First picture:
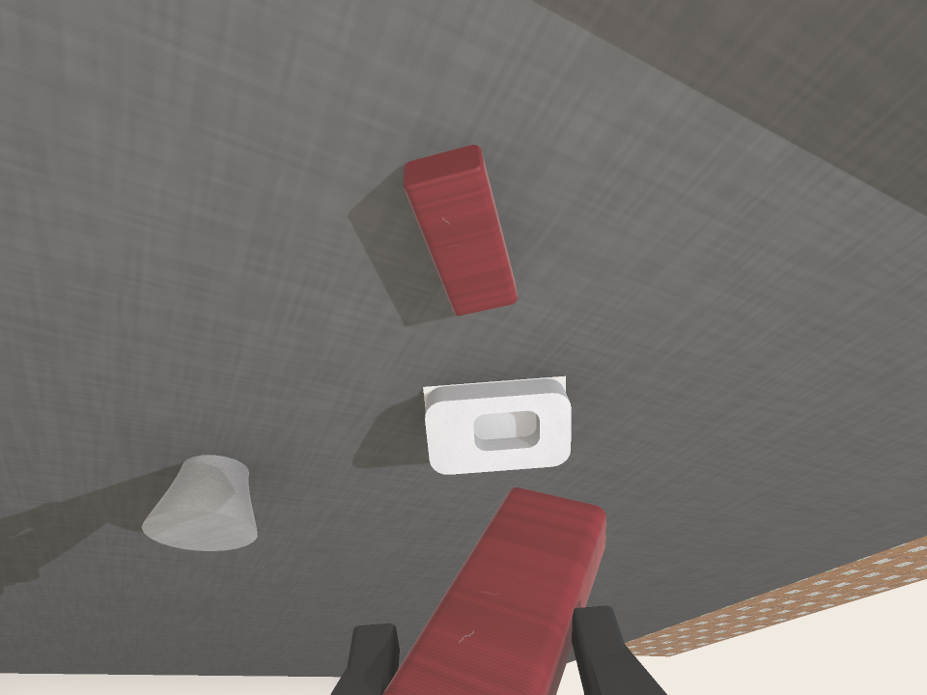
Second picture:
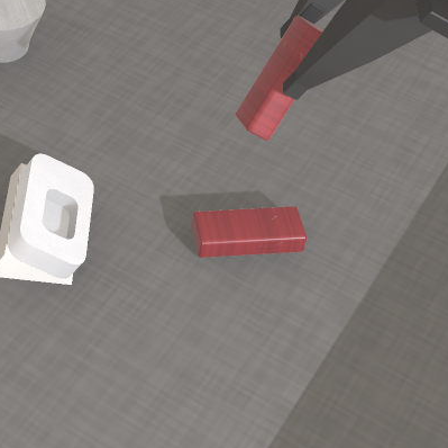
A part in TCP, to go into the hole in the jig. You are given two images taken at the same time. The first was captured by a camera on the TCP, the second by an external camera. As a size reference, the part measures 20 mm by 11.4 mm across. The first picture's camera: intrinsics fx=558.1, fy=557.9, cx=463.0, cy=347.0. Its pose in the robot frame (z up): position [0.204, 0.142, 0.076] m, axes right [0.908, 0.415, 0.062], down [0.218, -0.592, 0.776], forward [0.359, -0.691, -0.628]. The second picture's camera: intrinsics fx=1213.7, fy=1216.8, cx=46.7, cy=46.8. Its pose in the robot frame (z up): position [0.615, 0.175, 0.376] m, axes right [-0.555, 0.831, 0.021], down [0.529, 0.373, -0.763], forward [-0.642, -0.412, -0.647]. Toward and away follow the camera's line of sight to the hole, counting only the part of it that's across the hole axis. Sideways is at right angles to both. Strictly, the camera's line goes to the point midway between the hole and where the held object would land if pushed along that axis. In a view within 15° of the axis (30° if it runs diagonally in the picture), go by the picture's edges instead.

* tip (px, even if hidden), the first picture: (556, 517)
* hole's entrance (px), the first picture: (506, 431)
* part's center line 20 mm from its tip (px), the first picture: (522, 589)
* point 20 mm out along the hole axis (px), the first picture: (513, 462)
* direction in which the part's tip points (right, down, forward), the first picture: [0.43, -0.37, 0.82]
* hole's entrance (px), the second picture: (60, 213)
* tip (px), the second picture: (250, 128)
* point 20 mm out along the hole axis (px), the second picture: (82, 188)
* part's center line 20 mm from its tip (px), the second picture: (276, 86)
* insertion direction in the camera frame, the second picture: [-0.48, 0.63, 0.61]
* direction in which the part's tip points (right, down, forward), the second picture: [-0.49, 0.85, 0.19]
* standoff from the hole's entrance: 92.8 mm
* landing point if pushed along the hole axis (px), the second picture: (132, 249)
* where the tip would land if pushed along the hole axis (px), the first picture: (507, 339)

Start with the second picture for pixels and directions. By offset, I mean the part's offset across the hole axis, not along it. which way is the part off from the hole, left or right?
right

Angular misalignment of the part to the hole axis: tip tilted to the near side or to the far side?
near side

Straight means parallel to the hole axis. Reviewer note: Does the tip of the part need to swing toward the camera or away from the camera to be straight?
The tip needs to swing 25.3° away from the camera.

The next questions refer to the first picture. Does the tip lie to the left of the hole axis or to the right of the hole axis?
right

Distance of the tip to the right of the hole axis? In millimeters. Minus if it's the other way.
7.7
